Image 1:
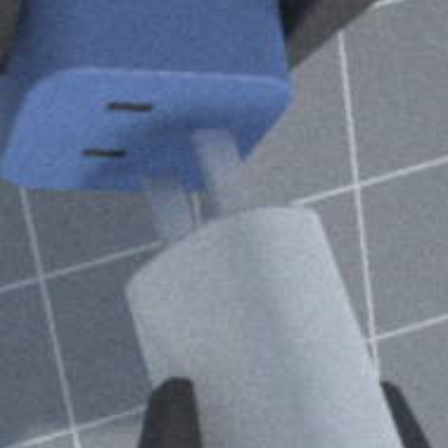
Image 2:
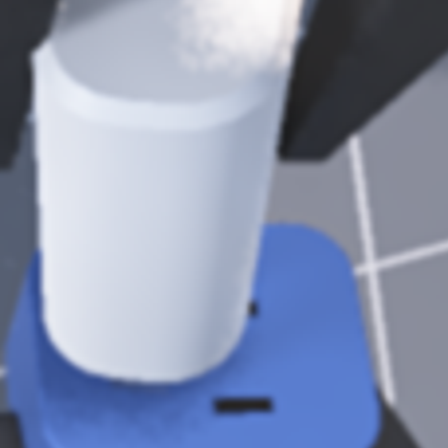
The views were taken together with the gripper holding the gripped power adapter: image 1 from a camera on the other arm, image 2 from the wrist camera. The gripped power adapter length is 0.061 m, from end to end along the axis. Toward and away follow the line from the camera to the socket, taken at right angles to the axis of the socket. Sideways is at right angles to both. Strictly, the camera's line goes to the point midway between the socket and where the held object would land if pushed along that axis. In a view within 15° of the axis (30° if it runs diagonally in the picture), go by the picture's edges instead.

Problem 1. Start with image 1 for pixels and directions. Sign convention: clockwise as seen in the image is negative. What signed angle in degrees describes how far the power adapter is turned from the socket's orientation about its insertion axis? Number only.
-15
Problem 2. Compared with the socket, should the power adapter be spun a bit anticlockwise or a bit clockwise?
anticlockwise
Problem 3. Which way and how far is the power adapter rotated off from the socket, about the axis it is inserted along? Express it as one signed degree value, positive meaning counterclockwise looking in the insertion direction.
-15°
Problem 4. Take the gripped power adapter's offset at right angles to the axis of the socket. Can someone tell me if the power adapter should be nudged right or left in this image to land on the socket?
It should be nudged left.
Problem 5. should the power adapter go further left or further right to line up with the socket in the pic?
further left
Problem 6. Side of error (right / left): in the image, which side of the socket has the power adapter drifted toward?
Right
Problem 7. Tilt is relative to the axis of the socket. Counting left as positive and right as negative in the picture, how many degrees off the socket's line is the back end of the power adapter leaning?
-10°
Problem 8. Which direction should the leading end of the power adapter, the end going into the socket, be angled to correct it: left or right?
right
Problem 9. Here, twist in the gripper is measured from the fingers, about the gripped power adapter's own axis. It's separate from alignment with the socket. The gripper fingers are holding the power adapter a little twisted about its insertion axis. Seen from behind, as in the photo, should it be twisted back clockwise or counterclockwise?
Counterclockwise
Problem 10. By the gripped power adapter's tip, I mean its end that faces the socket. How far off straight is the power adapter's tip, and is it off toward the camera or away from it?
4°, toward the camera
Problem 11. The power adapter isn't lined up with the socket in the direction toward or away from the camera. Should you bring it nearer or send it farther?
Nearer
